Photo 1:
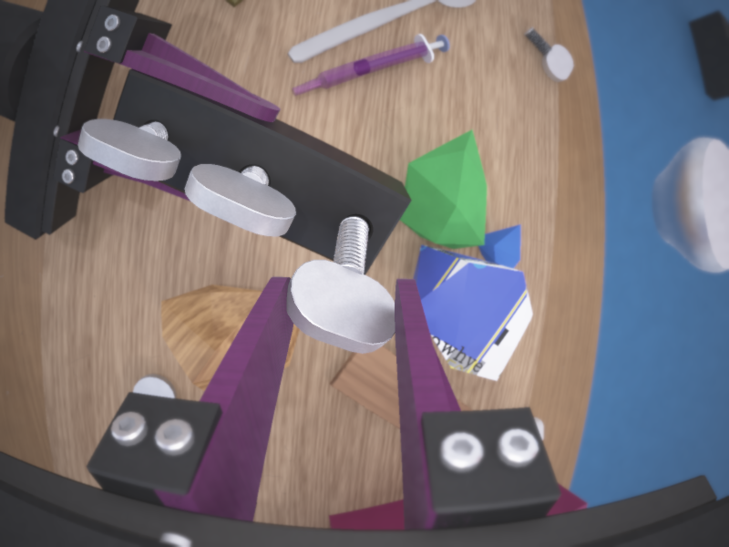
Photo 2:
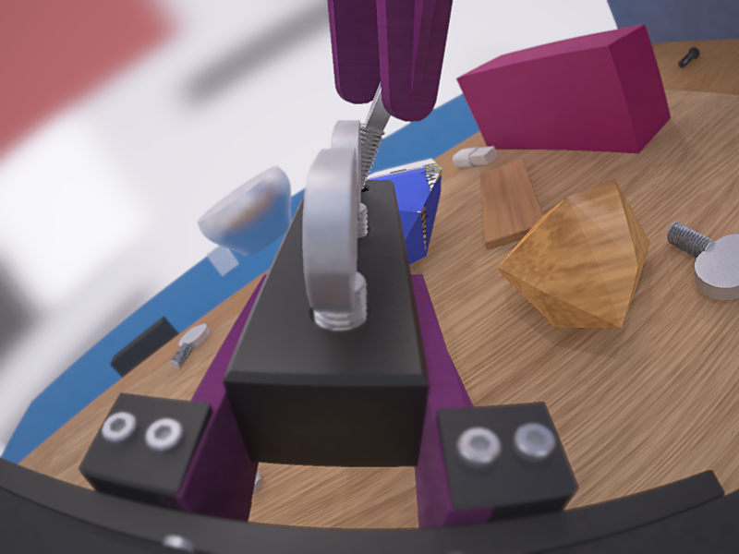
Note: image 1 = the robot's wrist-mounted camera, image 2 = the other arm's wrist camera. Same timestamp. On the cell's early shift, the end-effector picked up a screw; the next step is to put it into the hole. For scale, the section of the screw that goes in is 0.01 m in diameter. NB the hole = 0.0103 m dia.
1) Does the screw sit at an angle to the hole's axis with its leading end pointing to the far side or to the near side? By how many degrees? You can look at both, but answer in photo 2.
2° to the near side
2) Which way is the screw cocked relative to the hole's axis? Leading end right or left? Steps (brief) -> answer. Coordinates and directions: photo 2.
Leading end at (350, 184)
20 mm back along its center line: (370, 132)
If it were straight, that would be at (349, 129)
The difference has a component of 21.0 px right
At about 2.91 px/mm, that's 21.0 / 2.91 = 7.2 mm
Its rear end leans asin(7.2 / 20) = 21° that way, so its leading end points left
Answer: left
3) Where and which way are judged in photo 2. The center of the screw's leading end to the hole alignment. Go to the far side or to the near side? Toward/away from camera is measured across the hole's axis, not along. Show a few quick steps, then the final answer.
Photo 2: leading end at (350, 184), hole at (354, 188)
Photo 1: leading end at (354, 227), hole at (356, 230)
Let g be the gap along the axis, d the offset away from photo 2's camera, and s the offset to the right in photo 2
s ≈ -1.4 mm
In photo 2 it looks 1.3 mm out along the axis: 0.96 g + 0.3 d = 1.3
In photo 1 it looks -0.5 mm across the axis (right is positive): 0.86 d - 0.51 s = -0.5
Solving: g = 1.8 mm, d = -1.4 mm
Answer: far side
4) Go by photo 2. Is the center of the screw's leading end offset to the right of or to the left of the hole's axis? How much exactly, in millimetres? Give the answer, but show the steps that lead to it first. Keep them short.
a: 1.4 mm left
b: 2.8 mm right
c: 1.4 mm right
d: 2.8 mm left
Leading end at (350, 184), hole at (354, 188)
Gap along the axis ≈ 1.8 mm
Pushed straight in, it lands at (350, 189)
Its miss has a component of 3.8 px left
Scale that way ≈ 2.77 px/mm
Offset = 3.8 / 2.77 = 1.4 mm
Answer: a
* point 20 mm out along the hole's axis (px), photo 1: (358, 255)
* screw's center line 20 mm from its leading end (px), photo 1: (348, 271)
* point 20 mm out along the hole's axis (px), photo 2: (353, 133)
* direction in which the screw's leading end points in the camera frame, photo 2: [-0.36, 0.83, 0.42]
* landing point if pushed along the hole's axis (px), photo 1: (354, 225)
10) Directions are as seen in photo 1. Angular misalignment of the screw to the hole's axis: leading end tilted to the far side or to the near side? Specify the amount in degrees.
19° to the near side
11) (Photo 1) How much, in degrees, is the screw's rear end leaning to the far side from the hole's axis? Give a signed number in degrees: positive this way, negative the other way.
19
